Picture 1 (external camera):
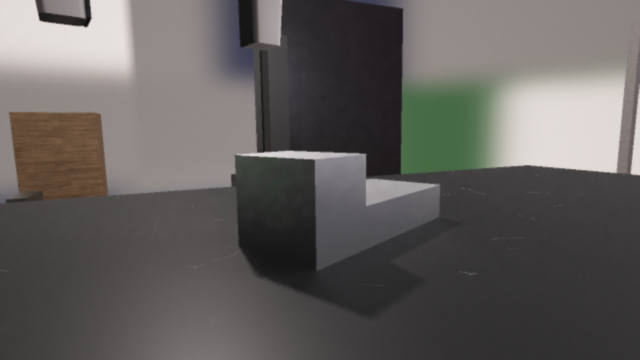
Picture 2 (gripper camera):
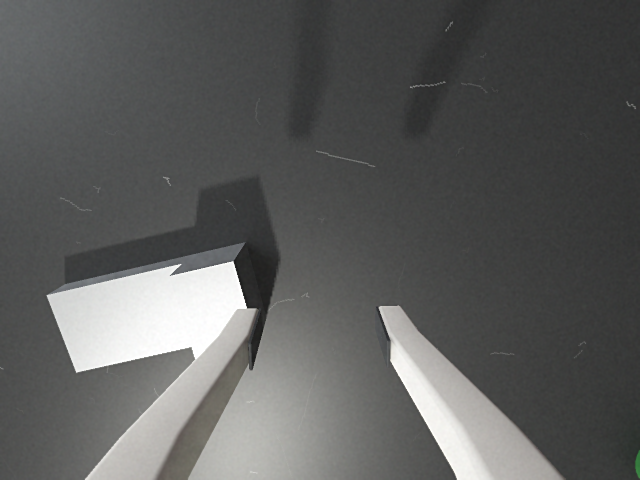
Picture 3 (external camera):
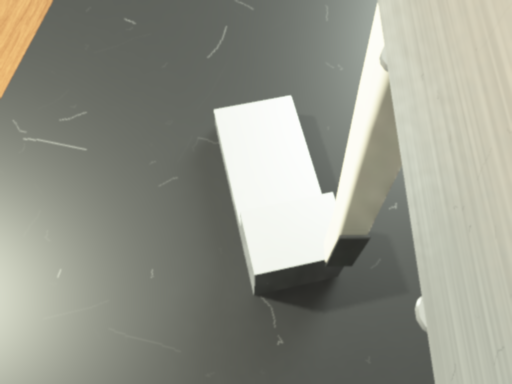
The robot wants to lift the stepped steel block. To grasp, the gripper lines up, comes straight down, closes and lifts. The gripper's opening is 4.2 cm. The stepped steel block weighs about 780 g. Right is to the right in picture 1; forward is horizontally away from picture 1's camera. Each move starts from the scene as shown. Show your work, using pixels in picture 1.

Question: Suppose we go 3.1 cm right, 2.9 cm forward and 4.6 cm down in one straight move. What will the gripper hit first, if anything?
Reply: Path of the gripper's tip: (177, 35) to (297, 180)
Height above the table: 7.4 cm to 2.9 cm
After 5.0 cm, a finger hits the stepped steel block at (320, 154).
Answer: The stepped steel block

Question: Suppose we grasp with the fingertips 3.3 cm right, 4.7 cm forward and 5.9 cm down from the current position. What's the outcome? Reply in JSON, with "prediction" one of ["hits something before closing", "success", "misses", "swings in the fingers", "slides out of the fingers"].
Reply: Open fingertips: (261, 213) and (343, 199)
Their height above the table: 1.5 cm
Way in: a finger hits the stepped steel block at (263, 156).
Answer: {"prediction": "hits something before closing"}
